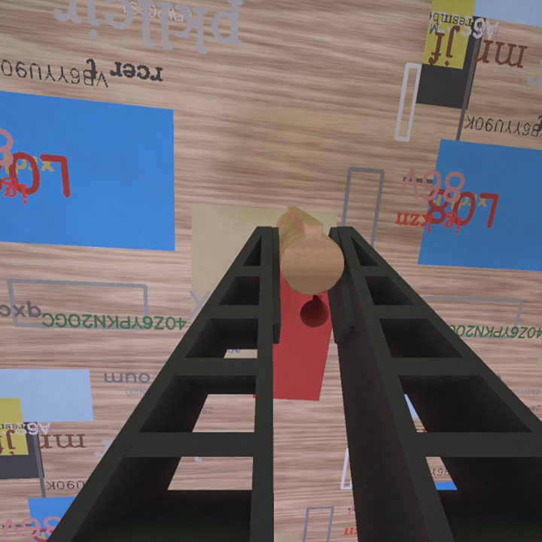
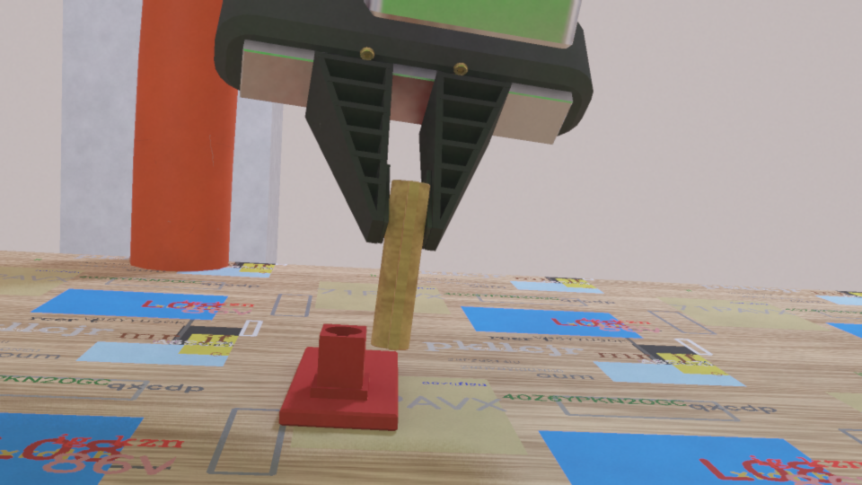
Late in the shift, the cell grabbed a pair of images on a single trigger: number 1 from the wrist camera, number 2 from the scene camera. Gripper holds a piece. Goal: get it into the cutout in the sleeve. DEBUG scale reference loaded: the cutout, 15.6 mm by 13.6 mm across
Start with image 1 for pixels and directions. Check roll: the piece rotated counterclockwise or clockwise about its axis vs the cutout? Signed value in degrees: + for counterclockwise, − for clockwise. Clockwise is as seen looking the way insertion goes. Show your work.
Across its tip, its midline runs from (275, 227) to (306, 227)
Matched to the cutout, that would run from (275, 225) to (306, 229)
So it's rolled about 7° counterclockwise
=> 7

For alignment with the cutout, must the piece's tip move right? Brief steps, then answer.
Tip at (291, 227), cutout at (314, 313)
Gap along the axis ≈ 3.7 mm
Pushed straight in, it lands at (289, 227)
Its miss has a component of 27.4 px left
Scale that way ≈ 2.25 px/mm
Offset = 27.4 / 2.25 = 12.2 mm
=> Yes

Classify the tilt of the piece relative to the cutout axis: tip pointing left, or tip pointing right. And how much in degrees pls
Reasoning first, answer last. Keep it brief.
Tip at (291, 227)
50 mm back along its center line: (309, 260)
If it were straight, that would be at (331, 234)
The difference has a component of 20.2 px left
At about 4.69 px/mm, that's 20.2 / 4.69 = 4.3 mm
Its tail end leans asin(4.3 / 50) = 5° that way, so its tip points right
=> 5° right

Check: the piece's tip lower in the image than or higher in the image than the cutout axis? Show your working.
Tip at (291, 227), cutout at (314, 313)
Gap along the axis ≈ 3.7 mm
Pushed straight in, it lands at (289, 227)
Its miss has a component of 86.9 px toward the top of the picture
Scale that way ≈ 2.23 px/mm
Offset = 86.9 / 2.23 = 39.0 mm
=> Higher

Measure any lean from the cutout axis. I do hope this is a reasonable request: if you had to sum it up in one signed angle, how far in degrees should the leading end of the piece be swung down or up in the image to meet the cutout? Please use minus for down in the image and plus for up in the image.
-6°

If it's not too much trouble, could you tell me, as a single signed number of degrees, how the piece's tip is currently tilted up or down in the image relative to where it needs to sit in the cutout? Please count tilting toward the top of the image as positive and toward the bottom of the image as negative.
+6°

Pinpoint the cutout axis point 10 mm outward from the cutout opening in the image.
(320, 322)

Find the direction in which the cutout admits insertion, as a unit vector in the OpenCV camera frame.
[-0.09, -0.20, 0.98]

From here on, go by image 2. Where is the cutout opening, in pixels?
(343, 330)

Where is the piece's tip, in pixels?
(389, 347)

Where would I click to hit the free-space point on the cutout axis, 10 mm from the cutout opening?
(345, 303)

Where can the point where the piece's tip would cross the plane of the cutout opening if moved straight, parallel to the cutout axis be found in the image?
(388, 358)

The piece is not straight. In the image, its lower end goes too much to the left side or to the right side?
left

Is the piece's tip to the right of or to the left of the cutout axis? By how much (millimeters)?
16.0 mm right
